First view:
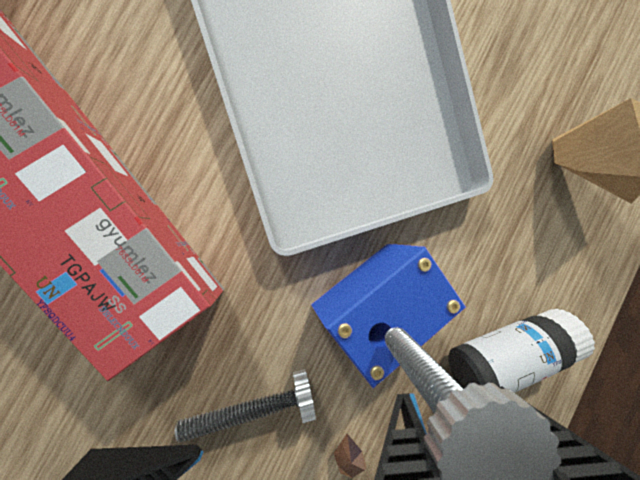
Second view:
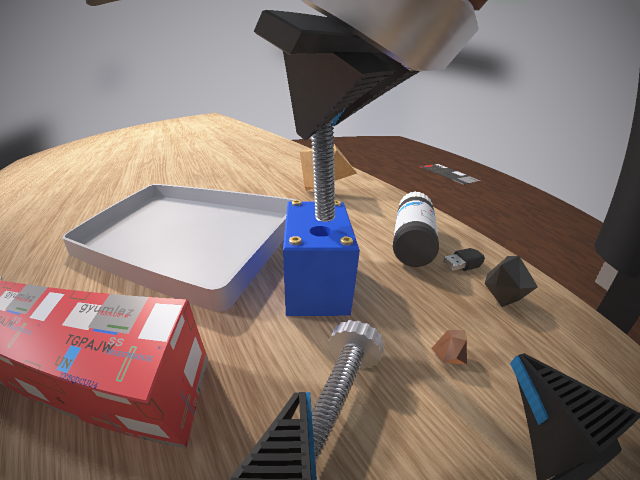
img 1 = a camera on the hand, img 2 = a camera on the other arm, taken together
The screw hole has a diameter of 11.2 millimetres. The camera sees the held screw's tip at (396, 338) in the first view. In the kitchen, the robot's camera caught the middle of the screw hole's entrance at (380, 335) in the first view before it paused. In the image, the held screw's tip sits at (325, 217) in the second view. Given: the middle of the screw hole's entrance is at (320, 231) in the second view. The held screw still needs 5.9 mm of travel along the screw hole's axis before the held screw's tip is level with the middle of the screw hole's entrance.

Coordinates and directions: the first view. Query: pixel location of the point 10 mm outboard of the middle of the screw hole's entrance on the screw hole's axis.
(390, 344)
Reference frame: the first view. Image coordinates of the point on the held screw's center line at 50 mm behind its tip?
(459, 414)
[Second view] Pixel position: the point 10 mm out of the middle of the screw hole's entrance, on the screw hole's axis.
(321, 212)
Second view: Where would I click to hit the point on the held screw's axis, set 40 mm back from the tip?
(322, 139)
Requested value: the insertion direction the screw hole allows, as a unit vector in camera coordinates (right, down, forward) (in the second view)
[-0.03, 0.85, 0.53]
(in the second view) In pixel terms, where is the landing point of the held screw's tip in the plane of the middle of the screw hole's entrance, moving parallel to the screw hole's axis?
(324, 227)
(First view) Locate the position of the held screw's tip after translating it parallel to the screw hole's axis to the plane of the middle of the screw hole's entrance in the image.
(390, 334)
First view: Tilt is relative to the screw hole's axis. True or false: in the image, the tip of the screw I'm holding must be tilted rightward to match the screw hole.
False
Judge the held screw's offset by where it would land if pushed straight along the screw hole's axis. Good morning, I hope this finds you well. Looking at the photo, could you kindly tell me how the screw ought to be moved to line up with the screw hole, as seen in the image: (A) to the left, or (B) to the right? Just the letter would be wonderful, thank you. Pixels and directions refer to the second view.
A
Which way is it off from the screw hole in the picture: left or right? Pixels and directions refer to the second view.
Right
